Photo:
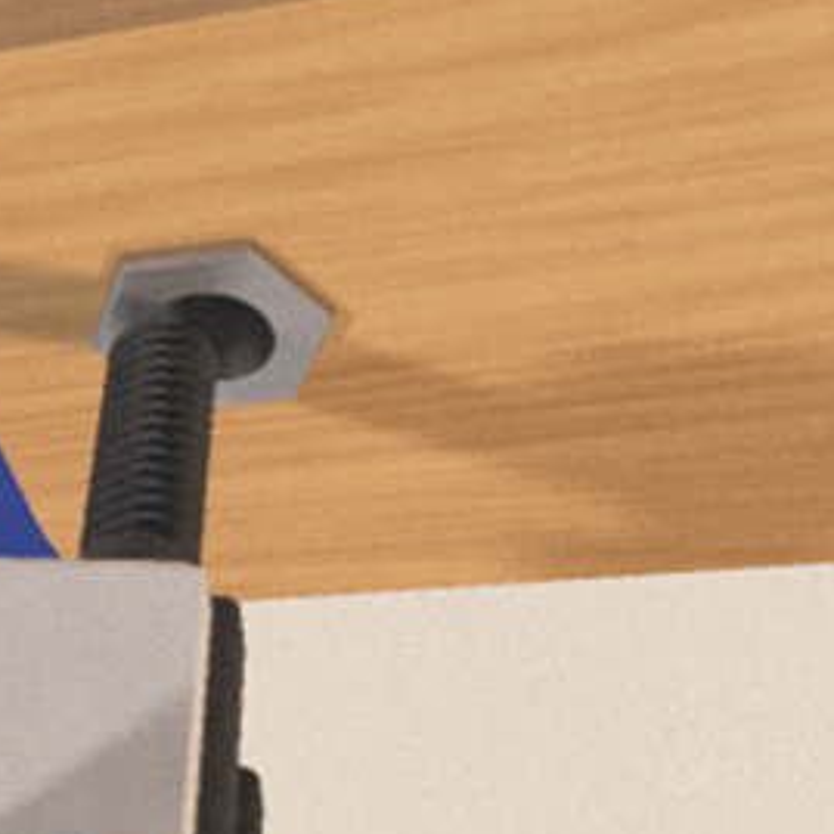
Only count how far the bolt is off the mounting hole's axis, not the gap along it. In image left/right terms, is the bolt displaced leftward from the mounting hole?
Yes
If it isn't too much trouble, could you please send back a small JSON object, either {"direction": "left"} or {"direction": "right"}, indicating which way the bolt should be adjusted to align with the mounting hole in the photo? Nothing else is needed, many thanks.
{"direction": "right"}
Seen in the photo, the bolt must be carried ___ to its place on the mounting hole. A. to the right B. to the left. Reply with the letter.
A
